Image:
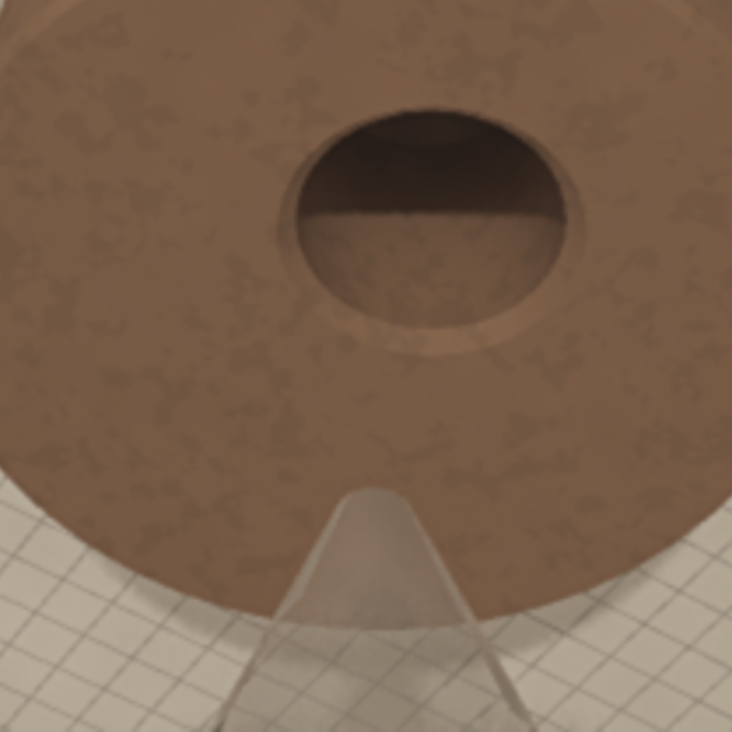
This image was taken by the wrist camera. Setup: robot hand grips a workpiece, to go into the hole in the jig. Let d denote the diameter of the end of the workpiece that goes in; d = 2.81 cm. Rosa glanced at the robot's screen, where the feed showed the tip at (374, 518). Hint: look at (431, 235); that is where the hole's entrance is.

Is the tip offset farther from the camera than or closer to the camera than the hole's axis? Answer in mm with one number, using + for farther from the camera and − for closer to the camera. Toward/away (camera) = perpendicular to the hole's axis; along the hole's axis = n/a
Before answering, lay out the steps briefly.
Tip at (374, 518), hole at (431, 235)
Gap along the axis ≈ 39.7 mm
Pushed straight in, it lands at (380, 211)
Its miss has a component of 24.1 px closer to the camera
Scale that way ≈ 7.13 px/mm
Offset = 24.1 / 7.13 = 3.4 mm
=> -3.4

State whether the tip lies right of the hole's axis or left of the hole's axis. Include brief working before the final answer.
Tip at (374, 518), hole at (431, 235)
Gap along the axis ≈ 39.7 mm
Pushed straight in, it lands at (380, 211)
Its miss has a component of 50.7 px left
Scale that way ≈ 8.85 px/mm
Offset = 50.7 / 8.85 = 5.7 mm
=> left

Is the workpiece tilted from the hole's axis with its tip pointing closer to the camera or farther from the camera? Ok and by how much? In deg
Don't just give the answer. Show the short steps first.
If it were straight, the workpiece would be seen about 50° from end-on
It's seen about 48° from end-on
Its back end leans 50 - 48 = 2° closer to the camera, so its tip points farther from the camera
=> 2° farther

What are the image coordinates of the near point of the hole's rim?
(431, 122)

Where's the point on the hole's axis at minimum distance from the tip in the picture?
(439, 547)
